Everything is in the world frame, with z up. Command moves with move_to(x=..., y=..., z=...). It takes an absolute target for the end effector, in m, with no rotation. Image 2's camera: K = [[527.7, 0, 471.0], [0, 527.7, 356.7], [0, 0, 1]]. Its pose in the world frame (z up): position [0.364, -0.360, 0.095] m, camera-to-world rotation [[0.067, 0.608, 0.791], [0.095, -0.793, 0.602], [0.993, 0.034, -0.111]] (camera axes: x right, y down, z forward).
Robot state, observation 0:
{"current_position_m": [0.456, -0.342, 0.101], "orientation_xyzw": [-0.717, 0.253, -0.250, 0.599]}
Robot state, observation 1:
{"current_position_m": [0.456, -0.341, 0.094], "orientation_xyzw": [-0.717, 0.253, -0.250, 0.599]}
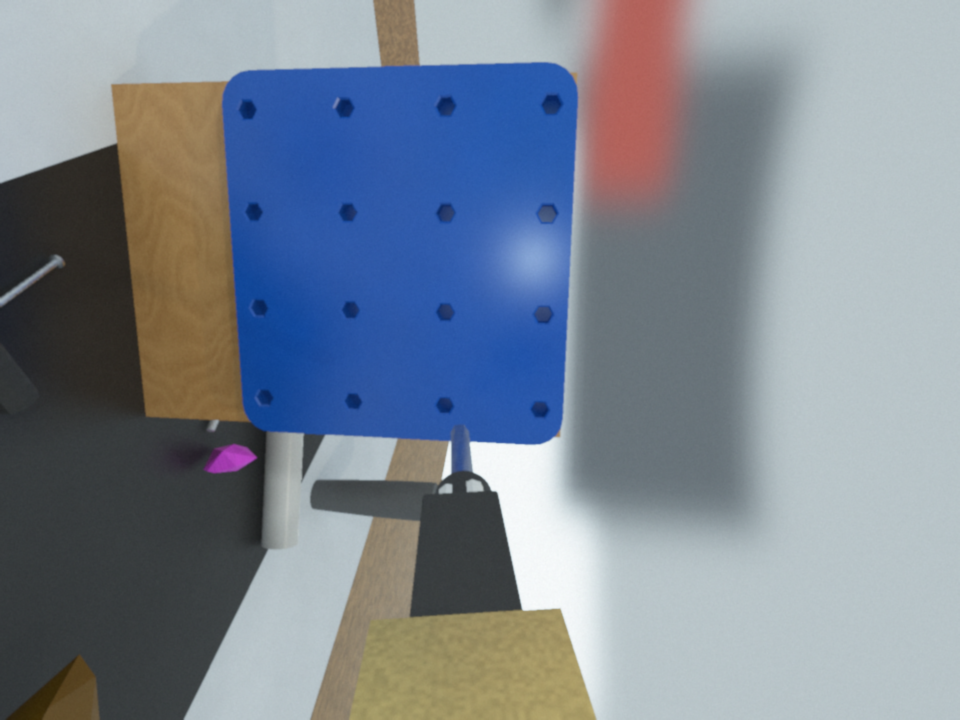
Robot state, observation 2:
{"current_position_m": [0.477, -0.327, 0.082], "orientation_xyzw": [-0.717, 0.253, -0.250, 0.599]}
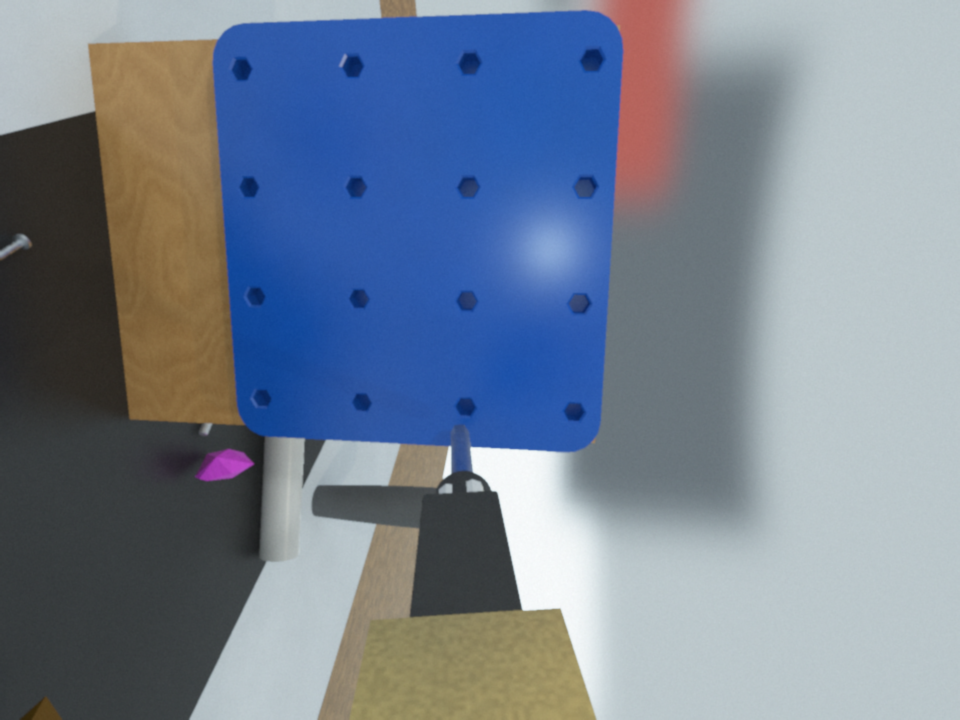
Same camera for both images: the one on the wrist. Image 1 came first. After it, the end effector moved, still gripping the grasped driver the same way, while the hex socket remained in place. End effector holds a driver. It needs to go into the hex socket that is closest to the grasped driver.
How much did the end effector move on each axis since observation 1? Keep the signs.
[0.021, 0.014, -0.012]
